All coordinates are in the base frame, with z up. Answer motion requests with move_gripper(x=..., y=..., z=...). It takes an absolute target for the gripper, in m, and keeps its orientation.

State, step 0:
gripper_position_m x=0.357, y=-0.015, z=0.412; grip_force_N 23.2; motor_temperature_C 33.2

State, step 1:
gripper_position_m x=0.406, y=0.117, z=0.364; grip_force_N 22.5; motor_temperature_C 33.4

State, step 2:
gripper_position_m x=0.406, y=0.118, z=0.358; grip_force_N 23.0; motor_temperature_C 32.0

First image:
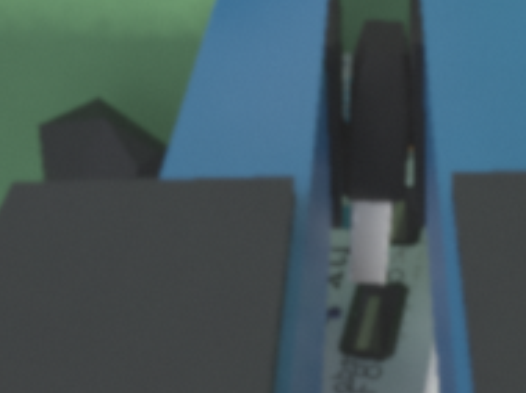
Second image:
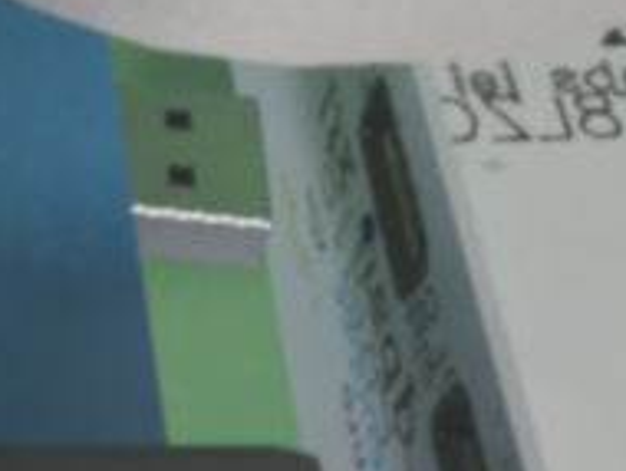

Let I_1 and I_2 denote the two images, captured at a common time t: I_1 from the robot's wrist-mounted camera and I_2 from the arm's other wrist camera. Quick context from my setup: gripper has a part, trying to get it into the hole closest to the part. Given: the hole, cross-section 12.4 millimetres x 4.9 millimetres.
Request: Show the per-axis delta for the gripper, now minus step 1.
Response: x=0.000, y=0.001, z=-0.006
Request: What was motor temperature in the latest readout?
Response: 32.0 C
